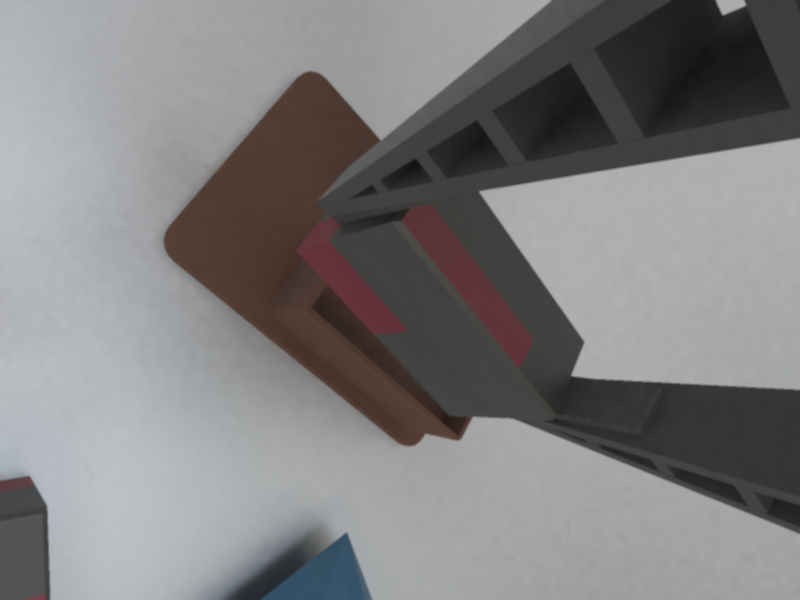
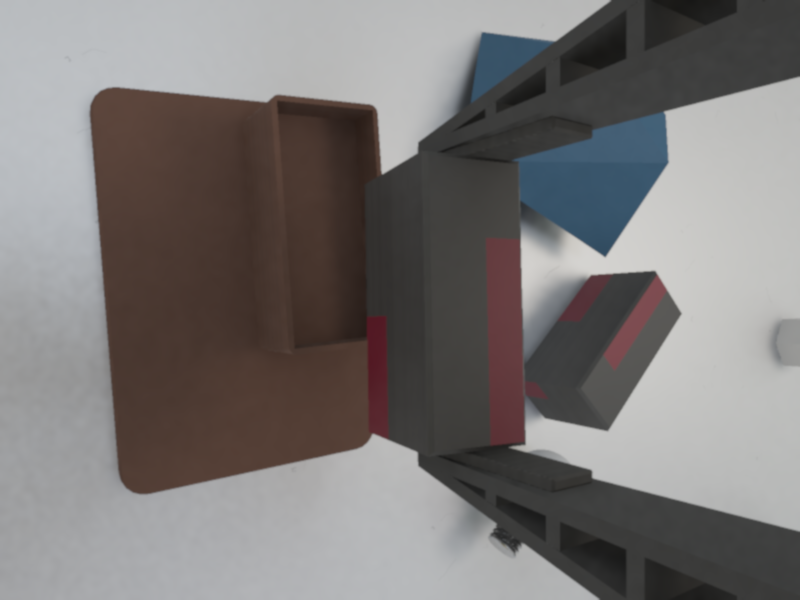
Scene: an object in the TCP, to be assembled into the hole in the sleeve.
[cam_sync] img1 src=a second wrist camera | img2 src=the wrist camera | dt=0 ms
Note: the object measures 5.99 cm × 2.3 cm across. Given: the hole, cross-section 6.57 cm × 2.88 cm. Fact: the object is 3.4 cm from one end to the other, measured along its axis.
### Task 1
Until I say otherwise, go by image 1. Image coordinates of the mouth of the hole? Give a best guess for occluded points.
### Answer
(414,337)

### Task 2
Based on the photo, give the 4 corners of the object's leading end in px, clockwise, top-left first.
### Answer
(347,190), (477,348), (446,410), (298,251)

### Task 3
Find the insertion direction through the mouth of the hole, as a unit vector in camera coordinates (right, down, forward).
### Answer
[-0.59, 0.03, 0.80]

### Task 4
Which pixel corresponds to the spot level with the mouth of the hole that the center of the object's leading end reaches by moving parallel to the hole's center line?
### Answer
(348,308)

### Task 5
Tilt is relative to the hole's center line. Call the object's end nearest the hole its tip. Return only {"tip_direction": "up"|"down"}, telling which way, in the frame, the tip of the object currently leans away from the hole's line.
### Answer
{"tip_direction": "down"}

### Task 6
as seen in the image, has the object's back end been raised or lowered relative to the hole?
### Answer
it's been raised.

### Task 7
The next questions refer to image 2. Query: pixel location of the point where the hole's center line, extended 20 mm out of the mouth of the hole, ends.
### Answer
(369,215)

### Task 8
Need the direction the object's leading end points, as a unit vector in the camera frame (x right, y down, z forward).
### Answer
[-0.41, 0.04, 0.91]

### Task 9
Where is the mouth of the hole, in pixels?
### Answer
(335,225)

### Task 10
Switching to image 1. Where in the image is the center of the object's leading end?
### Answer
(398,305)

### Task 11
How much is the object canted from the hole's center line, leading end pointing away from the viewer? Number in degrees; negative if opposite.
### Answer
-6

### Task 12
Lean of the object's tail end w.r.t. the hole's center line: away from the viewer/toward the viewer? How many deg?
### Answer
6 degrees away

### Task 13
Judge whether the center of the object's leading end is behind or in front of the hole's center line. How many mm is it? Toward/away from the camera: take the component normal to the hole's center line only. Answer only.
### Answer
23.0 mm in front

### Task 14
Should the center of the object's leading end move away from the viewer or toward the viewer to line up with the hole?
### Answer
Away

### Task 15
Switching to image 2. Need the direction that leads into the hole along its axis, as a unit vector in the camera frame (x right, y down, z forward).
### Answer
[-0.52, 0.01, 0.85]

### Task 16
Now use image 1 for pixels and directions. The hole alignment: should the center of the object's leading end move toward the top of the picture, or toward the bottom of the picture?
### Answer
Down

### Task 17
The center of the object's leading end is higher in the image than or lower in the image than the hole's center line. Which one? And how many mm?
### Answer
8.7 mm higher

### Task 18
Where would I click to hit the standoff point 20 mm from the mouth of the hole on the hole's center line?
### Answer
(458,338)

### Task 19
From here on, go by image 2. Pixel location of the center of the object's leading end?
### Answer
(408,307)

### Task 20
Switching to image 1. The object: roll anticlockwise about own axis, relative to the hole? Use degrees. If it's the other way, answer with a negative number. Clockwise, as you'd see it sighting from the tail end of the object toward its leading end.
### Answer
-4

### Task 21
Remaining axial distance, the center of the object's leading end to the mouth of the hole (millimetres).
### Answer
23.8 mm

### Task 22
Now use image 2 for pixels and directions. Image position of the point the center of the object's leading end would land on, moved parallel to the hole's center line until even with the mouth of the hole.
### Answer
(364,308)

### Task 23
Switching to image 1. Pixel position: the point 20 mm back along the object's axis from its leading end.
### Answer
(458,297)

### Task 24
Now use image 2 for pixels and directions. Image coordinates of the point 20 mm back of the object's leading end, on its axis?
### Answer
(446,304)

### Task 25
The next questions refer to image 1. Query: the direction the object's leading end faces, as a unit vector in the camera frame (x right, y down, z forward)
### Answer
[-0.67, 0.10, 0.74]
